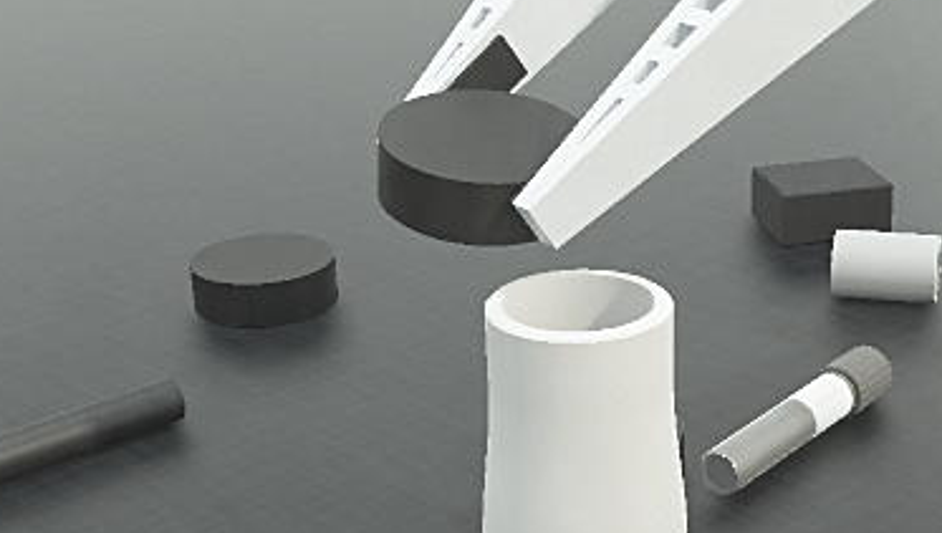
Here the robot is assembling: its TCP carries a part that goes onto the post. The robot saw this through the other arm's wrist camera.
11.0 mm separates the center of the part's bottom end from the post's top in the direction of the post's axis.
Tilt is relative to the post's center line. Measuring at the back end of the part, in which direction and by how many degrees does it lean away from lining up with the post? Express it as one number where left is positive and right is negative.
-6°
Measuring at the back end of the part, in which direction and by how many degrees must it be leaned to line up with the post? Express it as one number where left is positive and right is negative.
+6°
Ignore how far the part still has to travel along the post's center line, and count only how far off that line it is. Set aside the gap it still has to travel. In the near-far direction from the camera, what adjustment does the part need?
Move it nearer the camera.
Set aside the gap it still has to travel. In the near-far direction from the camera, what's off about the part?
It's too far from the camera.
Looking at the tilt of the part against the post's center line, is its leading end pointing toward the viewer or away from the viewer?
away
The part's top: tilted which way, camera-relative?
Toward the camera.
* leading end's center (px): (481, 196)
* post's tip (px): (578, 302)
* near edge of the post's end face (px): (582, 337)
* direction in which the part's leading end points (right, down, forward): [-0.09, 0.83, 0.54]
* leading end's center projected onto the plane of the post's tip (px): (484, 254)
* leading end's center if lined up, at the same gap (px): (576, 240)
